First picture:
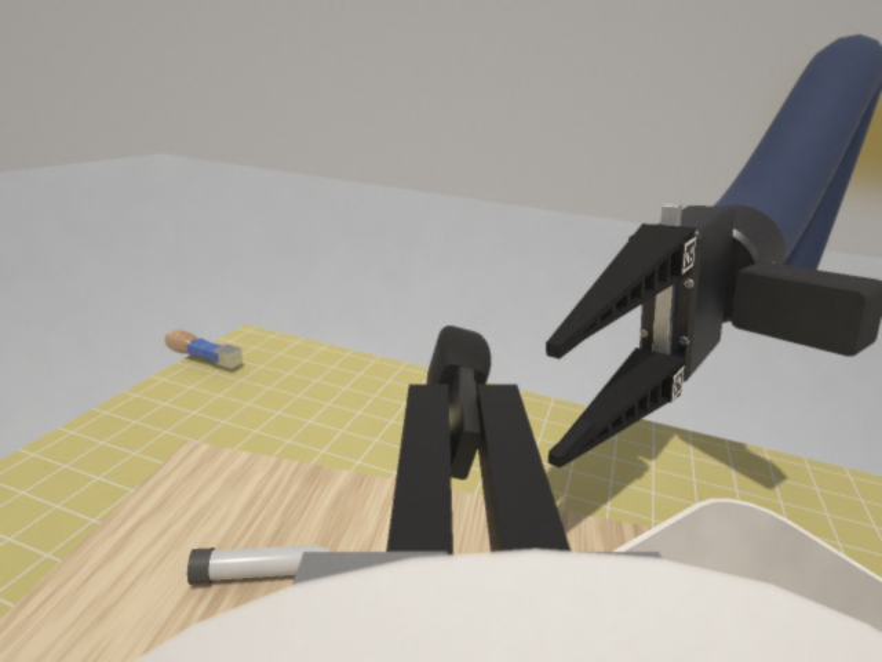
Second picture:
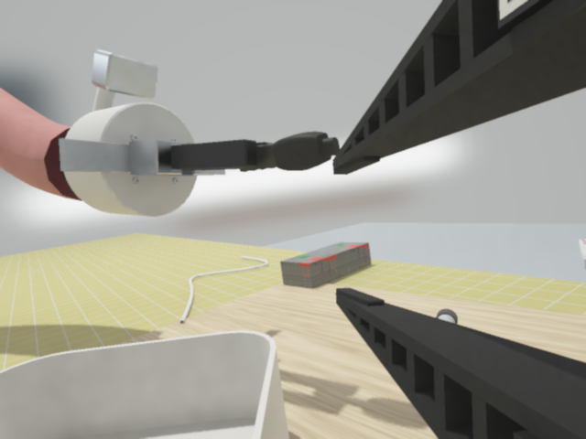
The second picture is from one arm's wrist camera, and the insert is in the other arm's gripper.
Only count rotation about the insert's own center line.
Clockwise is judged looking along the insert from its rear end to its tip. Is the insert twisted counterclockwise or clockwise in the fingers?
Clockwise

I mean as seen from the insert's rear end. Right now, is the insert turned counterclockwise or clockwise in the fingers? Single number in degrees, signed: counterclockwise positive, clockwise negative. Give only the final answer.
-16

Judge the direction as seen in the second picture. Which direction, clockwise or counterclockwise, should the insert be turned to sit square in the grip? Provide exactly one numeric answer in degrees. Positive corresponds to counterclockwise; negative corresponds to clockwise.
-16

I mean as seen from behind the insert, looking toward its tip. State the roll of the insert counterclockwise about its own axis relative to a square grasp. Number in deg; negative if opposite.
-16
